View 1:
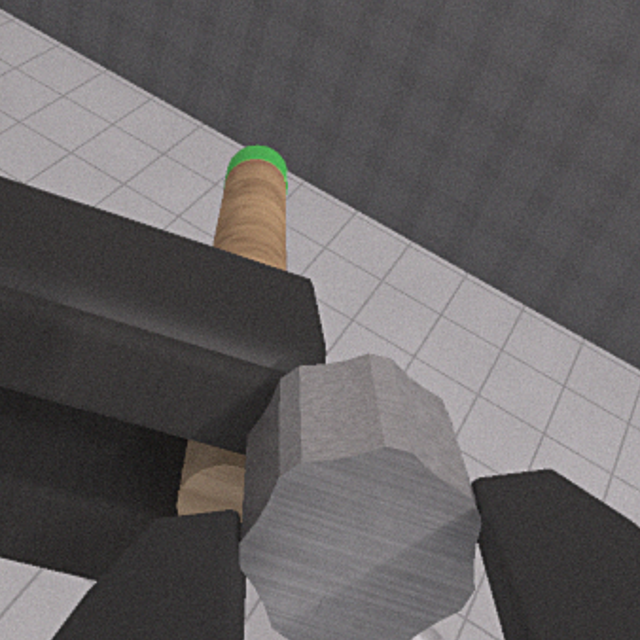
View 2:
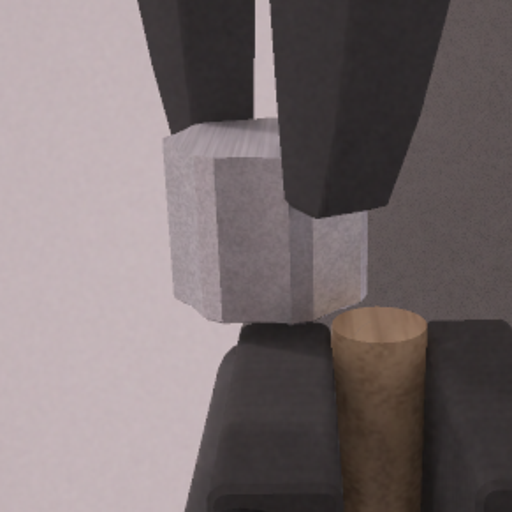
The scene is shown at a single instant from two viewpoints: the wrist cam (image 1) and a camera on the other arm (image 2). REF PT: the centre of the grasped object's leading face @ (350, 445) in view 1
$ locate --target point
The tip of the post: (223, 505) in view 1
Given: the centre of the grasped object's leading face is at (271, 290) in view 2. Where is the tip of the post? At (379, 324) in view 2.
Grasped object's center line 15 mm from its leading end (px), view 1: (362, 549)
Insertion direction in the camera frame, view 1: [-0.07, -0.26, 0.96]
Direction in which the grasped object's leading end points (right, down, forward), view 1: [-0.07, -0.26, 0.96]
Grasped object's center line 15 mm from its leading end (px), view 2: (266, 143)
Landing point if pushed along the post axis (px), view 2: (271, 292)
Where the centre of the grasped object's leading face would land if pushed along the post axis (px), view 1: (350, 444)
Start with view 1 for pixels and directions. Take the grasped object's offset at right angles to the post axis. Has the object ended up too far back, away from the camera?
No
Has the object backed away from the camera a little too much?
No
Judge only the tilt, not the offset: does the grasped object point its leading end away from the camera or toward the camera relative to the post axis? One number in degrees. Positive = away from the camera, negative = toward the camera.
0
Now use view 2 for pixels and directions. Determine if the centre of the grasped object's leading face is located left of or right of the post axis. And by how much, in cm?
Left, 1.05 cm
